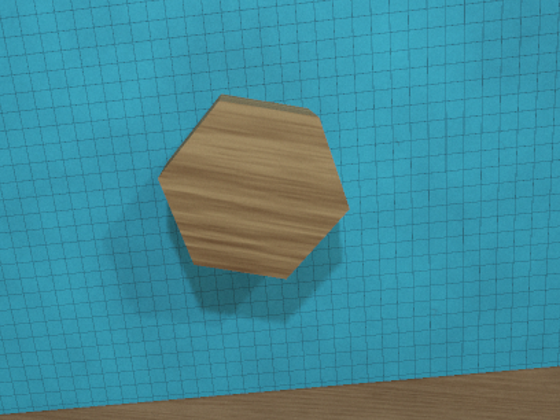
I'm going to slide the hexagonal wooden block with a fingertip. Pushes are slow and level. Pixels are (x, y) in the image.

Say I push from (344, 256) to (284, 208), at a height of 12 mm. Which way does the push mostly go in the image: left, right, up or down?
left

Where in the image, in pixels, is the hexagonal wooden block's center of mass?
(252, 183)

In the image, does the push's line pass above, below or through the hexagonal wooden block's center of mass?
Through it

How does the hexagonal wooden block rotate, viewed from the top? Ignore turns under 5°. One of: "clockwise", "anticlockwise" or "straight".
straight
